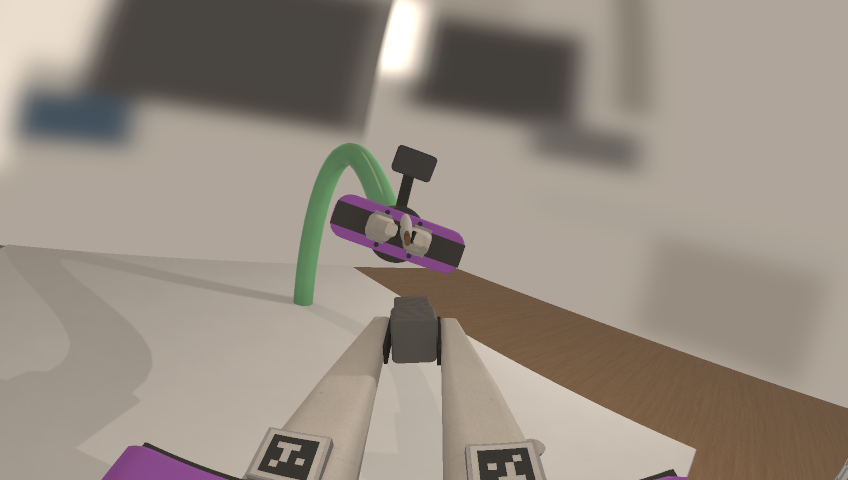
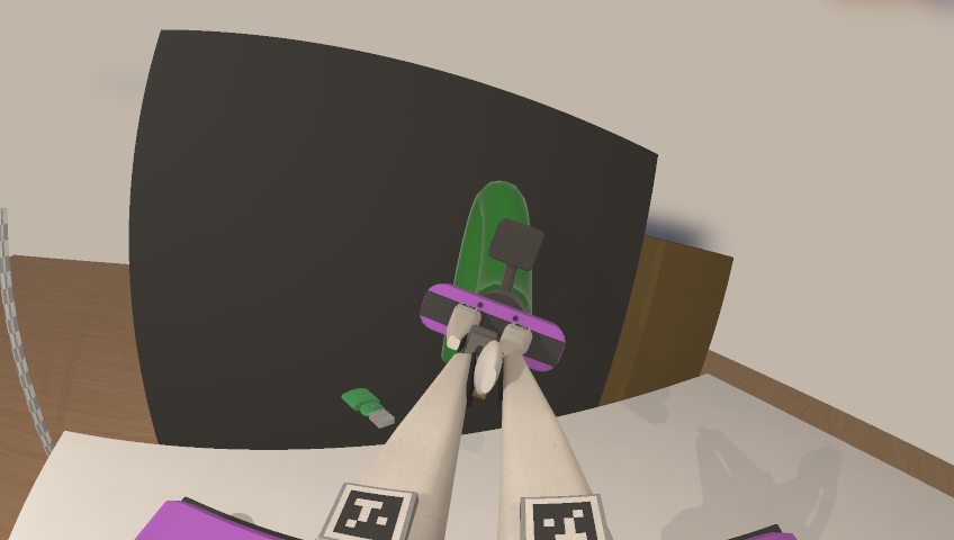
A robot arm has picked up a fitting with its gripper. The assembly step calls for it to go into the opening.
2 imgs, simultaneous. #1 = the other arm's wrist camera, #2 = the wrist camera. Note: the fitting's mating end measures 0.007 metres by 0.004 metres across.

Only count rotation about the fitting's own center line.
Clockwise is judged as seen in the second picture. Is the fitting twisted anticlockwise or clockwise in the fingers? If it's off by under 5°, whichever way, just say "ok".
Clockwise

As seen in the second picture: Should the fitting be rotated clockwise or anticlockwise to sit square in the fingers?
Anticlockwise

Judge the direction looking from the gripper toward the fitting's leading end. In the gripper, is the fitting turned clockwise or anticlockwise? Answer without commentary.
Clockwise

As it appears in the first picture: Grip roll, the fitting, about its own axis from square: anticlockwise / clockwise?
Anticlockwise
